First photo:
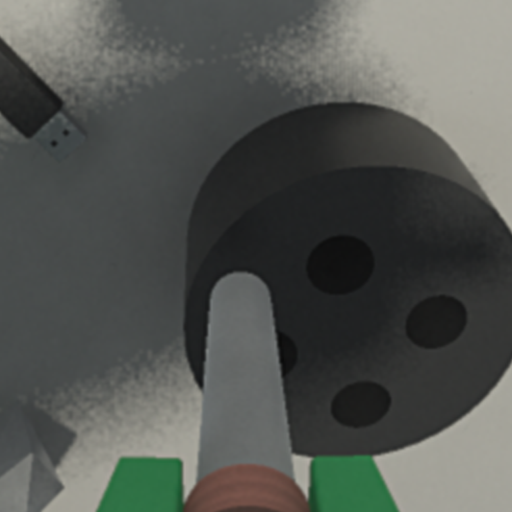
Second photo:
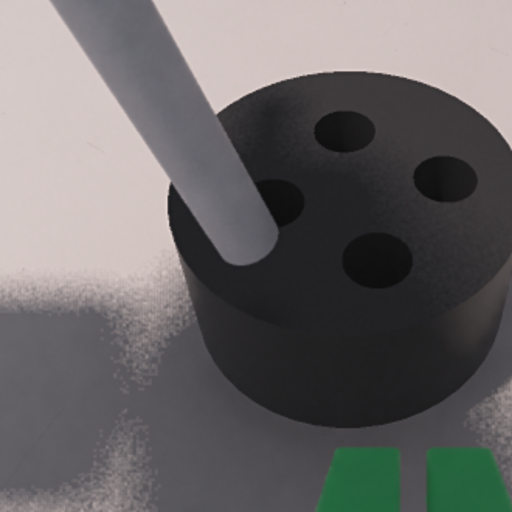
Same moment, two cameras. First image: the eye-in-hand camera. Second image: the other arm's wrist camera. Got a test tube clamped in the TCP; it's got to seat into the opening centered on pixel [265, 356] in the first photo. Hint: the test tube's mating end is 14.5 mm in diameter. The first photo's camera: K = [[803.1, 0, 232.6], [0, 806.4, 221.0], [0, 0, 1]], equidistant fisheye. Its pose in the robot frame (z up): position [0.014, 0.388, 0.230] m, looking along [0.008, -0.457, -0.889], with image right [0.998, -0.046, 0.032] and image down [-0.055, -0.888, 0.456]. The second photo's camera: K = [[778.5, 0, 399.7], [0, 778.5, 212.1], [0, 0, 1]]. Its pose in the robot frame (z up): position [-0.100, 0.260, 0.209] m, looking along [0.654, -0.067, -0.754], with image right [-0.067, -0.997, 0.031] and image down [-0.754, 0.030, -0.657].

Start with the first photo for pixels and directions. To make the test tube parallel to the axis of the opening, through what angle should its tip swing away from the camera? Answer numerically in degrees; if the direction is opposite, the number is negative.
-14.1

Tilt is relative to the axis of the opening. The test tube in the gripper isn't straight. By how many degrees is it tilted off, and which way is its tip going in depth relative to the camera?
14.1°, tip away from the camera

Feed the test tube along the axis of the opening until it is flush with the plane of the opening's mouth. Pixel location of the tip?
(237, 264)

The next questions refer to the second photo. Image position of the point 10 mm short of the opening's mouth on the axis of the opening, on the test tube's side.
(377, 235)

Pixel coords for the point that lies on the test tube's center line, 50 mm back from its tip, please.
(153, 83)

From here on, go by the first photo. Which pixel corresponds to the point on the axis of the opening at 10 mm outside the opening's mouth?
(267, 378)

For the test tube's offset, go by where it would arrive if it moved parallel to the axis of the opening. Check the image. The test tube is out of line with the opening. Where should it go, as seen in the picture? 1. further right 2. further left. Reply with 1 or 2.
1

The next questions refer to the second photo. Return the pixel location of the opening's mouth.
(377, 259)

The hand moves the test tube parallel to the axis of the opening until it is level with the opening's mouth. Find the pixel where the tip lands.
(257, 284)

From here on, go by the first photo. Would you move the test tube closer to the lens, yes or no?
No

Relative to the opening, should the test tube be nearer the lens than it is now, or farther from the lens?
Farther

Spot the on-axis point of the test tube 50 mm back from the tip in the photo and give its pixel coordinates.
(242, 386)

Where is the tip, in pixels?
(240, 299)

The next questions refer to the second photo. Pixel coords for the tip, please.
(250, 241)

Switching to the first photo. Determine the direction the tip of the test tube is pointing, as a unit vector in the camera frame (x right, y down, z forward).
[0.00, -0.23, 0.97]
